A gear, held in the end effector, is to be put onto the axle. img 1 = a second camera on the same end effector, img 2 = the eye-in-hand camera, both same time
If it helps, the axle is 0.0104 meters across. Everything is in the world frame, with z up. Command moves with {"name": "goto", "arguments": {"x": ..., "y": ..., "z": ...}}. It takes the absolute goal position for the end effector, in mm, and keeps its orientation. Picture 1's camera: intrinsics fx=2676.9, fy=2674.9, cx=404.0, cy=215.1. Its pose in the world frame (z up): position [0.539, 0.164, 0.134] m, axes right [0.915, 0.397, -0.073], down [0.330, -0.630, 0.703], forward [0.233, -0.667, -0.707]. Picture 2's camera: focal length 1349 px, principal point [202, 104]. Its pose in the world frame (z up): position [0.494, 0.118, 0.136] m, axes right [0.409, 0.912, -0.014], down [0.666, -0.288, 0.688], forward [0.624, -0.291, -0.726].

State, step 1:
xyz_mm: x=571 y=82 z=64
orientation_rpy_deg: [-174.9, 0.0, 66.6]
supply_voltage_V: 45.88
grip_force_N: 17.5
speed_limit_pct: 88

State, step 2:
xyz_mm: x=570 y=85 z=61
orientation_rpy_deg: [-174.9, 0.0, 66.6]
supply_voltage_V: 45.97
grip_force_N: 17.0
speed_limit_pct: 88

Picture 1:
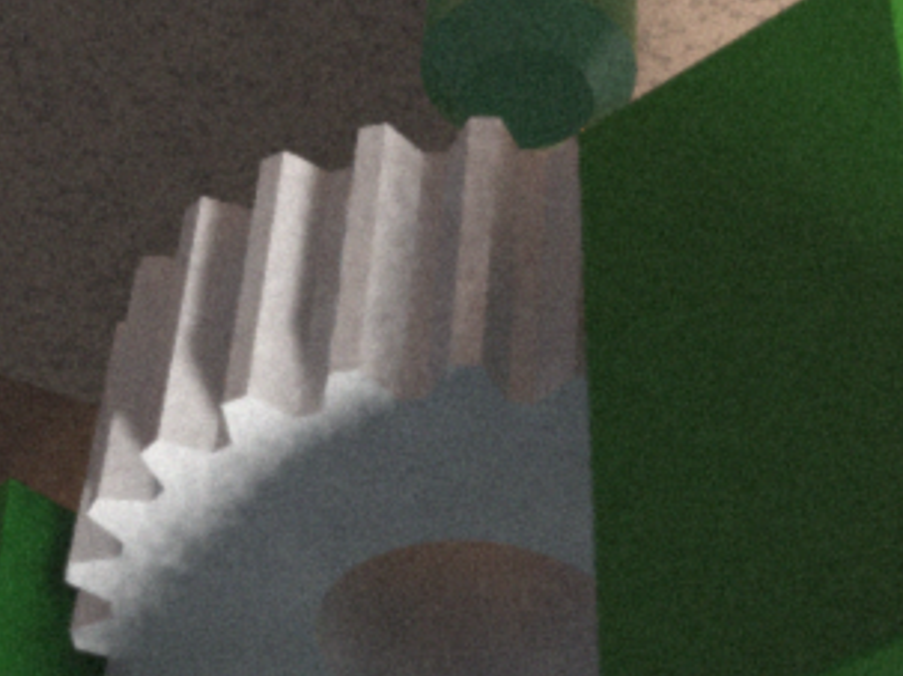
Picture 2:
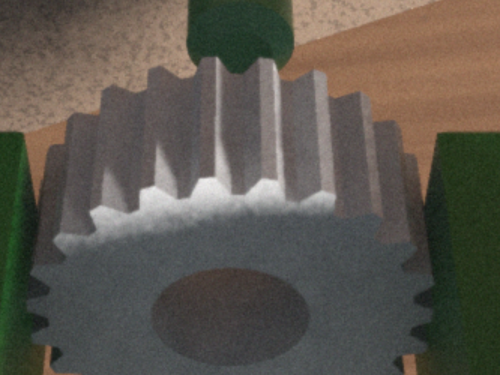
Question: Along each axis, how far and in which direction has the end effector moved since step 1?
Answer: x=-1 y=3 z=-3
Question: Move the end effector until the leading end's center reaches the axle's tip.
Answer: {"name": "goto", "arguments": {"x": 571, "y": 86, "z": 43}}
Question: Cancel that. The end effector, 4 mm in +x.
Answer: {"name": "goto", "arguments": {"x": 574, "y": 85, "z": 61}}
